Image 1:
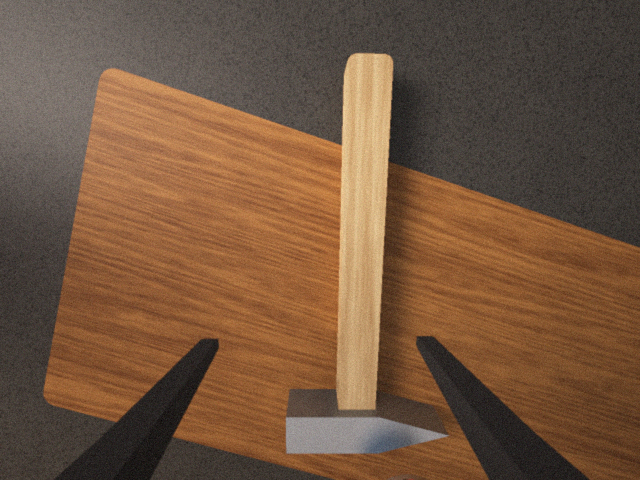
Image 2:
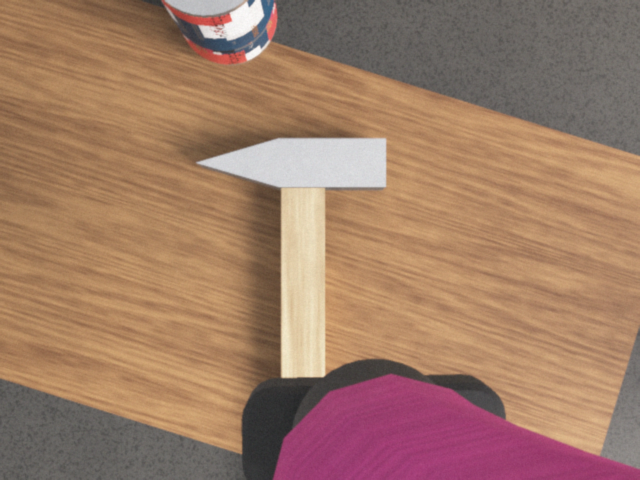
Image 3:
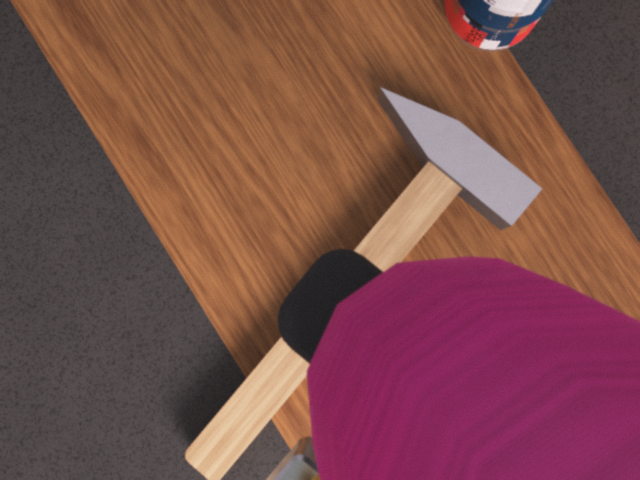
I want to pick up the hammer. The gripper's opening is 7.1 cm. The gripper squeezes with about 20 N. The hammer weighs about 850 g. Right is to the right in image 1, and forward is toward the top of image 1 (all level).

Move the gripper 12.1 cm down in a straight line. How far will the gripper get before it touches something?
About 10.5 cm
